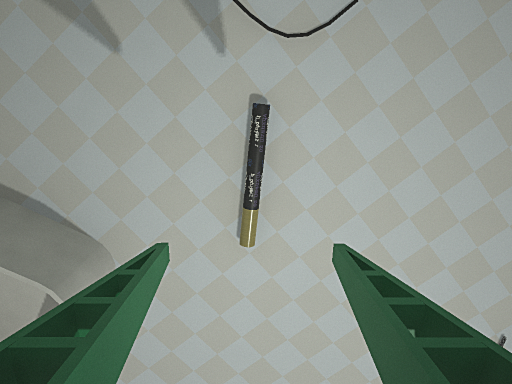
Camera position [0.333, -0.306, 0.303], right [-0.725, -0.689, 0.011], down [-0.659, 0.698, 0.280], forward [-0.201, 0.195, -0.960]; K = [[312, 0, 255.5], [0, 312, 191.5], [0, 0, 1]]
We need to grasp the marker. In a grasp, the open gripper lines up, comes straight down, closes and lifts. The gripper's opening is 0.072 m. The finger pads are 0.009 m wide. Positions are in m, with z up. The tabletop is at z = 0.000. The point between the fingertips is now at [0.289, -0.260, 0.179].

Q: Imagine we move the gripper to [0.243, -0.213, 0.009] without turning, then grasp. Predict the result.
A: It's held firmly, and lifts cleanly.
